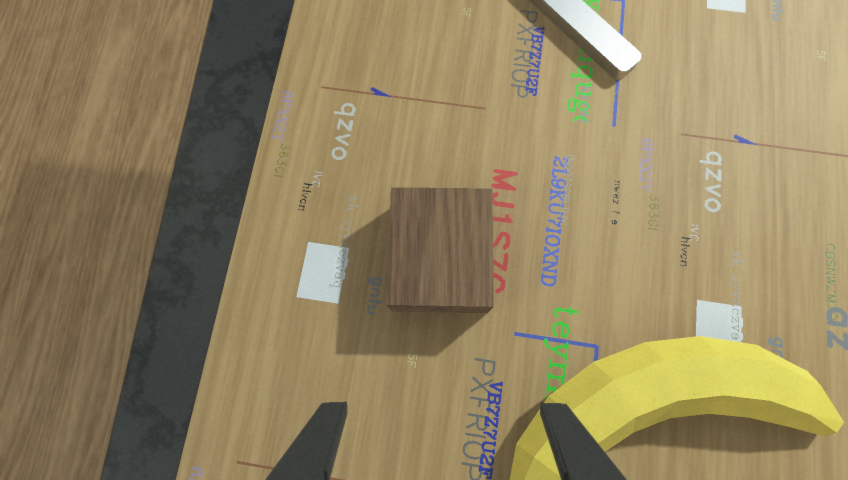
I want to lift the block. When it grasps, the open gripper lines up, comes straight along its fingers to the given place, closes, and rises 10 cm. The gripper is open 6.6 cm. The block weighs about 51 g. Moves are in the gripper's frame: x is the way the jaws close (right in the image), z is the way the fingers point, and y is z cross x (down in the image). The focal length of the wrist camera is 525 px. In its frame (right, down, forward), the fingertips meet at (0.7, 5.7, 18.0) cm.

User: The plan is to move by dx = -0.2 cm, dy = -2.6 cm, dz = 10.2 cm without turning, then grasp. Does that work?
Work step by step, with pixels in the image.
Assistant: Open fingertips: (372, 248) and (499, 248)
Their height above the table: 1.0 cm
Way in: clear.
The fingers overlap it by 2.3 cm from their tips.
Width at the pads: 5.0 cm
Once gripped, the pads press on it head-on.
Weight: about 51 g
Center of mass: (440, 251)
The pads can hold that.
Answer: Yes

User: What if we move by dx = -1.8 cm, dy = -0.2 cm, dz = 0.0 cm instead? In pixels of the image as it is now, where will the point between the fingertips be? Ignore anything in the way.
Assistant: (389, 401)

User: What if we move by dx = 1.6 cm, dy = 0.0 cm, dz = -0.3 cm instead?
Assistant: (491, 412)

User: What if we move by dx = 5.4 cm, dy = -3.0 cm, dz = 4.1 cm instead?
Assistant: (576, 281)

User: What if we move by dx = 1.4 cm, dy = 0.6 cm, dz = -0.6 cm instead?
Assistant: (484, 434)
